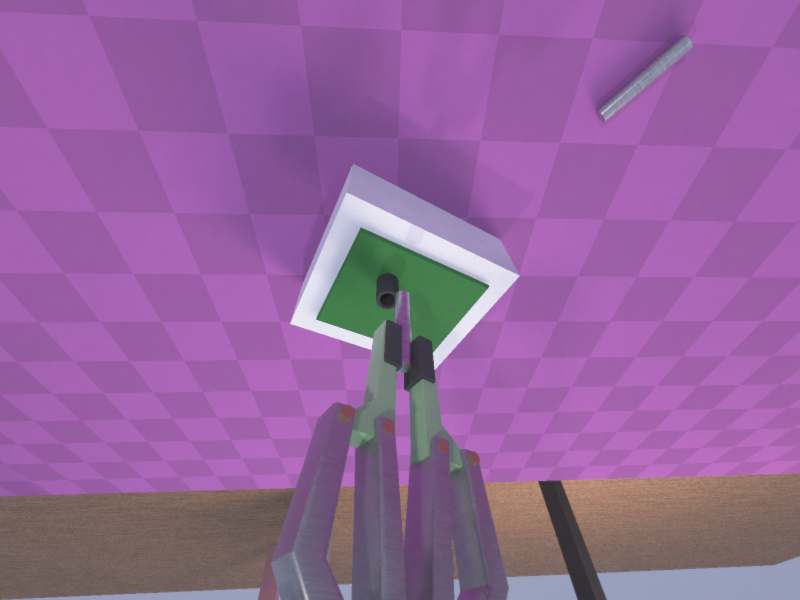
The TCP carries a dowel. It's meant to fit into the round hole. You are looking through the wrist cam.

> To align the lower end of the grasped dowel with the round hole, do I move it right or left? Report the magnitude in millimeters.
left, 8 mm
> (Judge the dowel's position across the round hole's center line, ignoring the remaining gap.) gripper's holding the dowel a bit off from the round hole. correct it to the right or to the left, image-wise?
to the left
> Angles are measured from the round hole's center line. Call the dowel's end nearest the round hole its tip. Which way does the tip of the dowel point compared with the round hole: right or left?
Right
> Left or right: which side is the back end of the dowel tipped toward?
Left
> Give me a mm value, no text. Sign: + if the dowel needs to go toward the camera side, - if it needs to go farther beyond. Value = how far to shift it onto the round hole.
-7
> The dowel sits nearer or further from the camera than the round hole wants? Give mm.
Nearer, 7 mm.
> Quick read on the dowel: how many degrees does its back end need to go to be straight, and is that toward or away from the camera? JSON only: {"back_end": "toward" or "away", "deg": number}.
{"back_end": "toward", "deg": 6}
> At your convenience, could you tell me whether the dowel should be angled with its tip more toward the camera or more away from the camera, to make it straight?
Away
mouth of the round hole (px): [387, 300]
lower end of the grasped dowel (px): [402, 296]
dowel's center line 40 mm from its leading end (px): [402, 360]
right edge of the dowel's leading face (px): [410, 296]
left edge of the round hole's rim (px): [379, 300]
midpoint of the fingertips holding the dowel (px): [403, 338]
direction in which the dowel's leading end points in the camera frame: [0.00, -0.73, 0.69]
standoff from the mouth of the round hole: 6 mm
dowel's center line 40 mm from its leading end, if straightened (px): [406, 354]
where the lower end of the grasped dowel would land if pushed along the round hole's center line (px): [402, 290]
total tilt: 7 deg
